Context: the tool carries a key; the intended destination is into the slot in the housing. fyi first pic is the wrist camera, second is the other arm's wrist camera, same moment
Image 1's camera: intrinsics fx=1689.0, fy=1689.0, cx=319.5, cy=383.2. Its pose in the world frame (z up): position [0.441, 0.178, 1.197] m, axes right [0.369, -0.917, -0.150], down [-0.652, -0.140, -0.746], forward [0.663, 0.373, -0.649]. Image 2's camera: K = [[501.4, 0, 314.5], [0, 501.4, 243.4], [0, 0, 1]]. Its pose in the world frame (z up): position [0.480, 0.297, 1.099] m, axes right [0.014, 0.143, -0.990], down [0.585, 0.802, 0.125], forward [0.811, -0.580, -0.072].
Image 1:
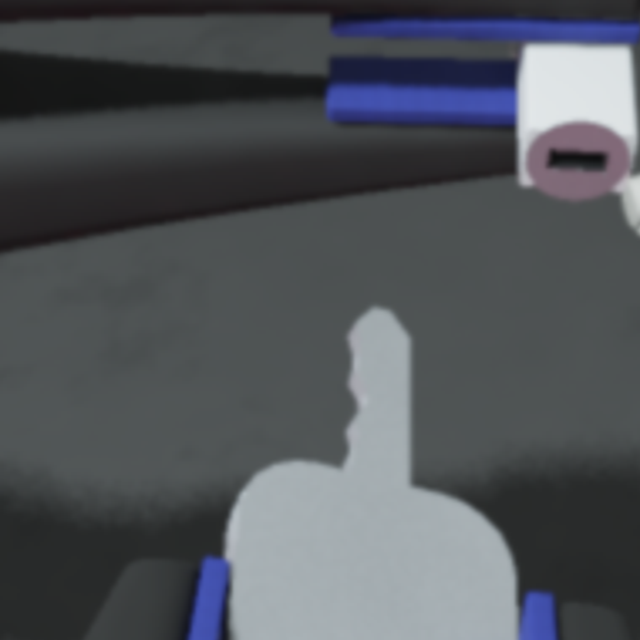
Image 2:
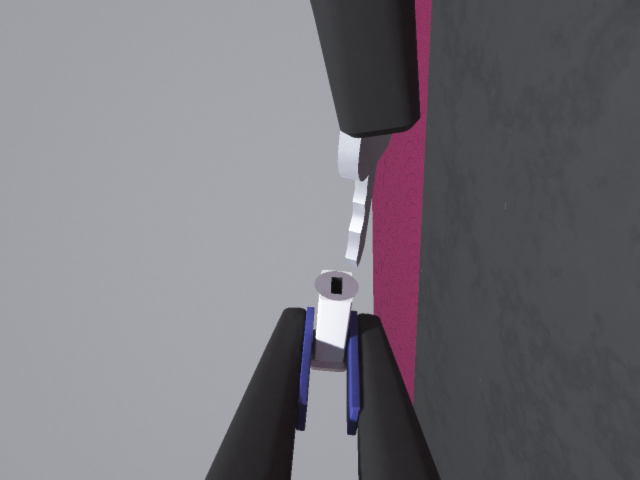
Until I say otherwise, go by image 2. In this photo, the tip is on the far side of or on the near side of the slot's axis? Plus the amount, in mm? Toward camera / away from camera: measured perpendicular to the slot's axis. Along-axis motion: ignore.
22 mm to the near side
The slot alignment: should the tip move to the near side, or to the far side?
far side
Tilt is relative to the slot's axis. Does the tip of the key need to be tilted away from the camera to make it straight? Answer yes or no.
yes
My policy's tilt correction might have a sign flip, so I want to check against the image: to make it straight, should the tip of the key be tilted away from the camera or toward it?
The tip should be tilted away from the camera.
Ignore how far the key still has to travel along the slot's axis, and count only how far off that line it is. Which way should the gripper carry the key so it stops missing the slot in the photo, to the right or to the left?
It should carry it to the left.
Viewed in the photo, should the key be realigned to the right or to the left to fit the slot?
Left
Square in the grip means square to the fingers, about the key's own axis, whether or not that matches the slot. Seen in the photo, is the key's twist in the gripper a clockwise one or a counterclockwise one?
It's a clockwise twist.
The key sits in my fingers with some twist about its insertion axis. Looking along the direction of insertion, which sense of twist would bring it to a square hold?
Counterclockwise
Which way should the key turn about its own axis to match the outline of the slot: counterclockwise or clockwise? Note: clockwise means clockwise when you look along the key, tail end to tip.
counterclockwise
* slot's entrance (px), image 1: [577, 160]
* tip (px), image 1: [377, 316]
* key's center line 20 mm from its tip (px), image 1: [375, 462]
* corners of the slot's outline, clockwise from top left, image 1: [549, 148], [609, 152], [605, 172], [545, 168]
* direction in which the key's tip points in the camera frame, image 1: [0.04, -0.75, 0.66]
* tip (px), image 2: [353, 263]
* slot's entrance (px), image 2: [336, 285]
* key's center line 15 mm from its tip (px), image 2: [362, 201]
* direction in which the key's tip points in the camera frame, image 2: [-0.07, 0.82, 0.57]
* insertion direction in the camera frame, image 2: [-0.07, 0.80, 0.60]
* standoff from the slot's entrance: 26 mm
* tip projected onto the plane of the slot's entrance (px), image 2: [341, 346]
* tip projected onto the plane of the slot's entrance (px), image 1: [389, 157]
